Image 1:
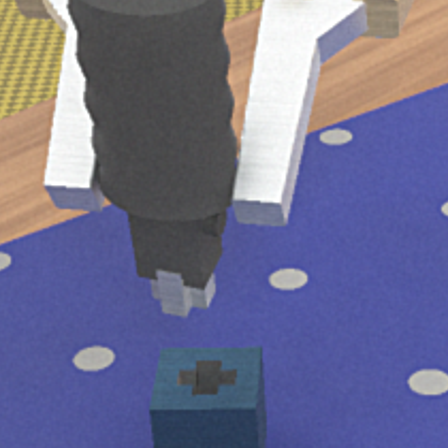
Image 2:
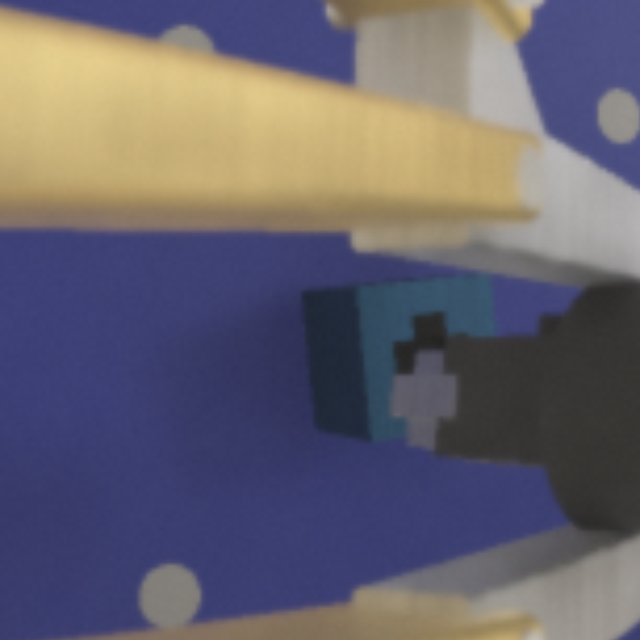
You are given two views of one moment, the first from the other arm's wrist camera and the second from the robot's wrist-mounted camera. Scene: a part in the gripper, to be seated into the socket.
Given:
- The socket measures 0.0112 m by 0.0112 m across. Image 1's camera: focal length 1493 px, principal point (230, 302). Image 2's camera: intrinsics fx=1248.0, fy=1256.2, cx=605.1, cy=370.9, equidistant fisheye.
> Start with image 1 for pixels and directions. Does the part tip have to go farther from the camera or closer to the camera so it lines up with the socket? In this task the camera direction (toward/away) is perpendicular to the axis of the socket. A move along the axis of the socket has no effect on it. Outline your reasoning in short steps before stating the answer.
Image 1: tip at (184, 295), socket at (206, 377)
Image 2: tip at (425, 401), socket at (432, 355)
Let g be the gap along the axis, d the offset away from image 1's camera, and s the offset to the right in image 1
s ≈ -2.7 mm
In image 1 it looks 15.8 mm out along the axis: 0.81 g + 0.58 d = 15.8
In image 2 it looks -0.5 mm out along the axis: 0.46 g - 0.84 d - 0.28 s = -0.5
Solving: g = 13.2 mm, d = 8.7 mm
Answer: closer

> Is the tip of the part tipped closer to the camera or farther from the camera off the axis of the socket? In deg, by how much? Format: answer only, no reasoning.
farther, 13°

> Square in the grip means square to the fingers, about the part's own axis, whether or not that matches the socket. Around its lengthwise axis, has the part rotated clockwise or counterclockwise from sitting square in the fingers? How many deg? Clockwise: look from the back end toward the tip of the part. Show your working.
Across its tip, its midline runs from (159, 290) to (210, 301)
Square in the fingers, that would run from (158, 293) to (211, 298)
So it's rolled about 8° clockwise
Answer: clockwise, 8°

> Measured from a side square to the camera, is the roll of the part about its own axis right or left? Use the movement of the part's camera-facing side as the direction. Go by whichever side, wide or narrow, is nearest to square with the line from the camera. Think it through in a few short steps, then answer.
Across its tip, its midline runs from (159, 290) to (210, 301)
Square to the camera, that would run from (157, 299) to (211, 292)
So it's rolled about 26° left
Answer: left

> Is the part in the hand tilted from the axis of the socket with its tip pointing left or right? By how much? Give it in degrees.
right, 1°

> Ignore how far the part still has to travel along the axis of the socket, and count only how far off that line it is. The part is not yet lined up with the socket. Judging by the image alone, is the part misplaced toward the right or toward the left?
Toward the left

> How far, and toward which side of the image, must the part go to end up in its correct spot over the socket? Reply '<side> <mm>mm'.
right 2.7mm

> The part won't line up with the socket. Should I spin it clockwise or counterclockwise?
Spin it 16° counterclockwise.

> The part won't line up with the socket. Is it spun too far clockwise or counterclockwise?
It's spun 16° too far clockwise.

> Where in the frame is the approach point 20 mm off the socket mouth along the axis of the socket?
(198, 288)

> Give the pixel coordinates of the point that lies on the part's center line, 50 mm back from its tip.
(156, 85)

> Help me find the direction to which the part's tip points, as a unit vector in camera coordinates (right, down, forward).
[0.07, 0.69, 0.72]

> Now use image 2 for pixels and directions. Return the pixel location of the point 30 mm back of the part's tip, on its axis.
(616, 406)

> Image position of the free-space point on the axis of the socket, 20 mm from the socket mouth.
(511, 360)

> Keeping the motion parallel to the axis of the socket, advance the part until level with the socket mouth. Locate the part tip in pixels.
(378, 394)

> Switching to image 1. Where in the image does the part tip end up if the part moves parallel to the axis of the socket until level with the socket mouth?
(190, 352)
